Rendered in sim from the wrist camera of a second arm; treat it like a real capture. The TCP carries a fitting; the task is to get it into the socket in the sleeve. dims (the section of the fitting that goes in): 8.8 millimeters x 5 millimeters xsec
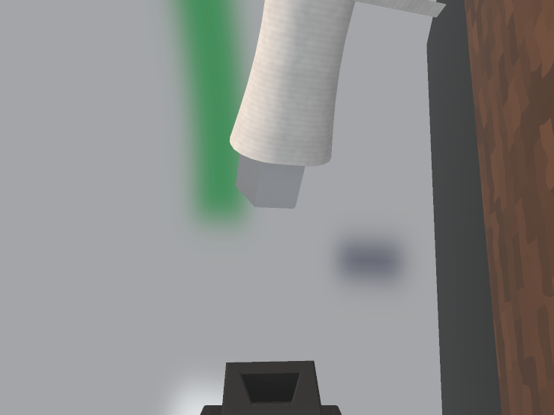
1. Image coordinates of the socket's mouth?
(271, 386)
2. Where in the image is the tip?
(270, 198)
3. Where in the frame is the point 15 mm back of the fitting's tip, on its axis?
(293, 83)
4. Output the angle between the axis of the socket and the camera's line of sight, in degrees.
39
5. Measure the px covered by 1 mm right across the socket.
6.4
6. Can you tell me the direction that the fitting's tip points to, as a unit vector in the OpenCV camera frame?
[-0.17, 0.83, 0.53]
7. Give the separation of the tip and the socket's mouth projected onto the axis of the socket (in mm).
30
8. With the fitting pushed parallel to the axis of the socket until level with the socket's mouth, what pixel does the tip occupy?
(270, 358)
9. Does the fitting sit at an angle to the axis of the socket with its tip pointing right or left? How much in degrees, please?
10 degrees left
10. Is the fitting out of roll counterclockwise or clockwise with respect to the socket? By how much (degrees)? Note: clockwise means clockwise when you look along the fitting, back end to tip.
11 degrees counterclockwise
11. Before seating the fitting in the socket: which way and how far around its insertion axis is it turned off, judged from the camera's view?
counterclockwise 11°
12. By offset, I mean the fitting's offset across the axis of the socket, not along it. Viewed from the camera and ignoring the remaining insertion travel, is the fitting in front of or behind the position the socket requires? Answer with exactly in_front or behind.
behind
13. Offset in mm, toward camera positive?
-6 mm
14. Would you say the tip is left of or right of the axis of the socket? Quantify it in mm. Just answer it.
0 mm
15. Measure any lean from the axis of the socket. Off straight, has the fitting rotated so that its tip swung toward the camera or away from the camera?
Away from the camera
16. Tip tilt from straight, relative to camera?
4° away from the camera.
